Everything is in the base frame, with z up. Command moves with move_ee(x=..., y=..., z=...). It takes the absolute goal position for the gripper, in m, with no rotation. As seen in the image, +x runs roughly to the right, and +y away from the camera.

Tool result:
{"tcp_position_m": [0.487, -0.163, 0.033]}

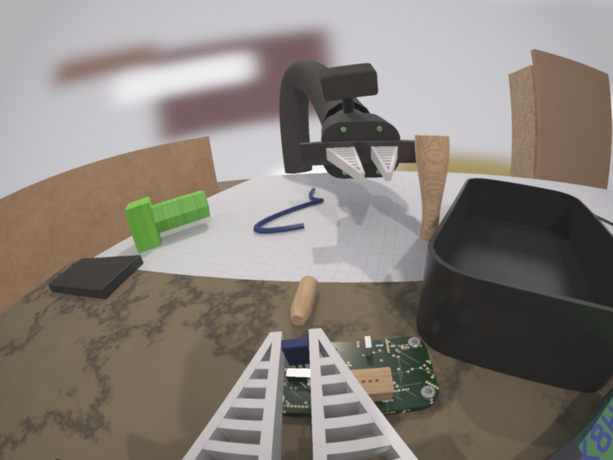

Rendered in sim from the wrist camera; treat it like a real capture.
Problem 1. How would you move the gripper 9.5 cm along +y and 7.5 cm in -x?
move_ee(x=0.412, y=-0.068, z=0.033)
